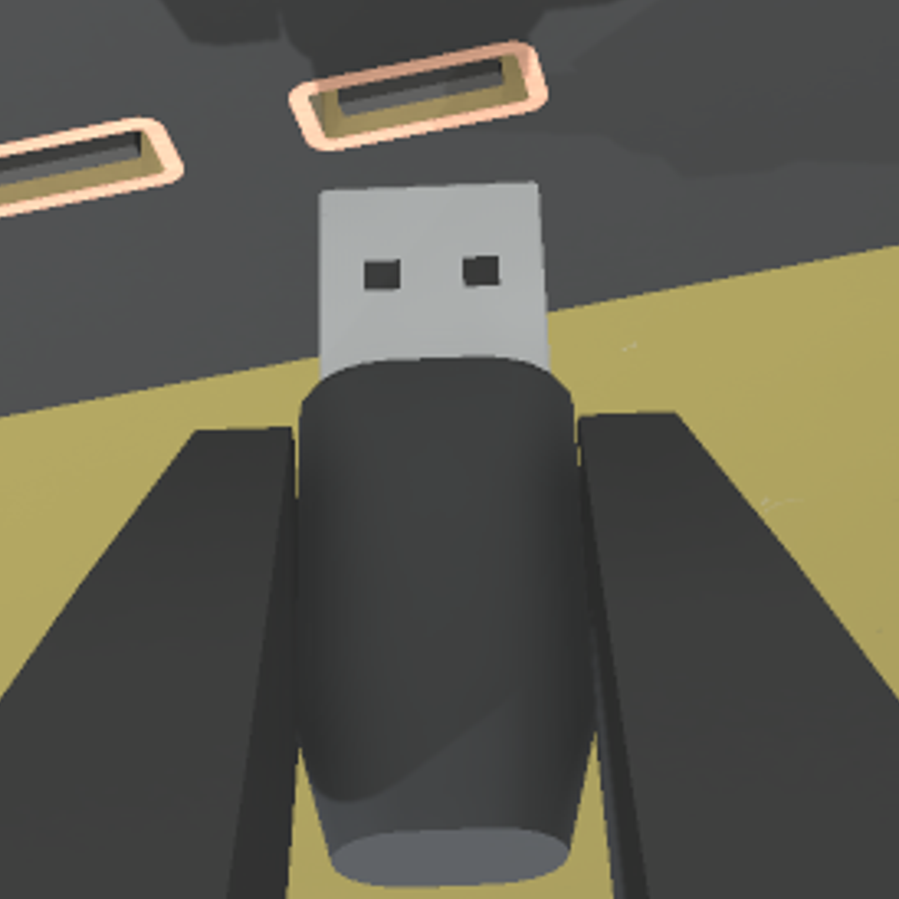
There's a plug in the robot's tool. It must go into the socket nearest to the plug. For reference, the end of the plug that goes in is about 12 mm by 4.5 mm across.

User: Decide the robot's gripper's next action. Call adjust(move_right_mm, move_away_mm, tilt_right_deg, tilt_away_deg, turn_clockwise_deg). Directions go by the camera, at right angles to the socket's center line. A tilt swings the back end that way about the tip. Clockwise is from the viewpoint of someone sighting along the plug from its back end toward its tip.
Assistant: adjust(0.0, 0.1, 4, -1, -10)
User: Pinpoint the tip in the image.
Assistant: (430, 205)
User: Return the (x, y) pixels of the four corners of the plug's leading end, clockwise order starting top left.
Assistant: (319, 187), (538, 178), (538, 223), (324, 231)
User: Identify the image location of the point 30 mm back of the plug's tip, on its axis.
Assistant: (446, 744)
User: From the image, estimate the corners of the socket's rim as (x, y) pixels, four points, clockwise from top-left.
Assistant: (306, 94), (515, 51), (530, 99), (326, 140)
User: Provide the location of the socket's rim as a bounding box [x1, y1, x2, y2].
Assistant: [306, 51, 530, 140]
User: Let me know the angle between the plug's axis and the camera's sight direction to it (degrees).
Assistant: 57 deg
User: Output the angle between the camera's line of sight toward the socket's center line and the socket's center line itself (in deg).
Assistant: 54 deg
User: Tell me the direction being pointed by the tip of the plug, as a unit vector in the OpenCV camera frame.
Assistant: [-0.03, -0.74, 0.67]
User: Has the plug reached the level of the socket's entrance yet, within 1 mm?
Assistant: No
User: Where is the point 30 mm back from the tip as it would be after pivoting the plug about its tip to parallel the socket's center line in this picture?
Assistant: (486, 738)
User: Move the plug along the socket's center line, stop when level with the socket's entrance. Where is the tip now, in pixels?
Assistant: (418, 96)
